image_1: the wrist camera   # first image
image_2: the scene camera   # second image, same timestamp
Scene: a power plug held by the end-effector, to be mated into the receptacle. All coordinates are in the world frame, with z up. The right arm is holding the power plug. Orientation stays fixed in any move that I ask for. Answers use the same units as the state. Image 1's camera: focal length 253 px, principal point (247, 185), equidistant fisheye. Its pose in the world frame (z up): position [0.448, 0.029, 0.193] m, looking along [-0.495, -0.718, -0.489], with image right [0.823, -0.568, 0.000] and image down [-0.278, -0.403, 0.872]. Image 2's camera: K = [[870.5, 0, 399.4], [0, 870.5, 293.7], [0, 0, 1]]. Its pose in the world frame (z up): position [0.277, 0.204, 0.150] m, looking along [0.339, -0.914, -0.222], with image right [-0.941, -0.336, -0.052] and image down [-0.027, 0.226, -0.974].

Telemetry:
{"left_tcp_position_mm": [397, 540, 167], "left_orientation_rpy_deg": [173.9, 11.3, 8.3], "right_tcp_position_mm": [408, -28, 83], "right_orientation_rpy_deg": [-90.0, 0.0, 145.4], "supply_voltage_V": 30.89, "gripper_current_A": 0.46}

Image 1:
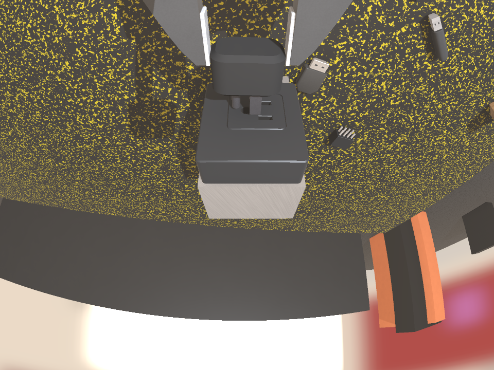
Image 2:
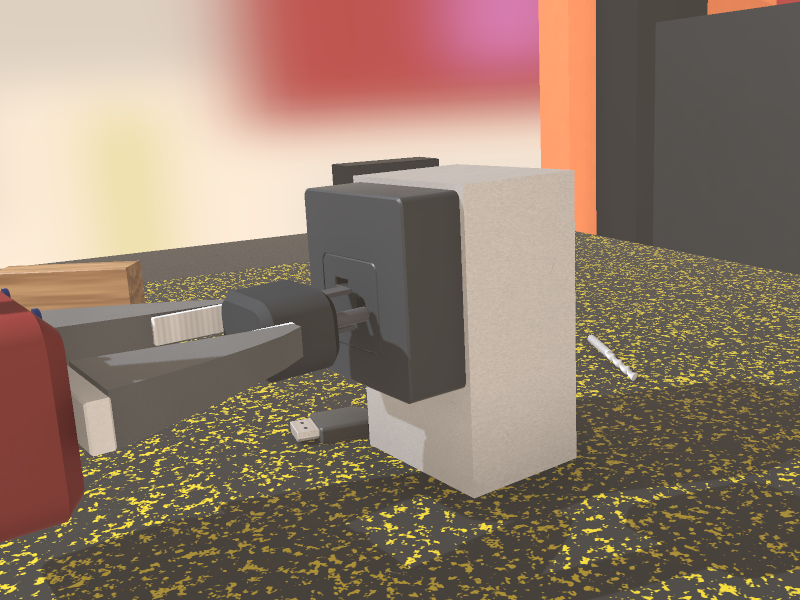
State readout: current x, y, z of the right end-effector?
[408, -28, 83]

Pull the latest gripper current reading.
0.46 A
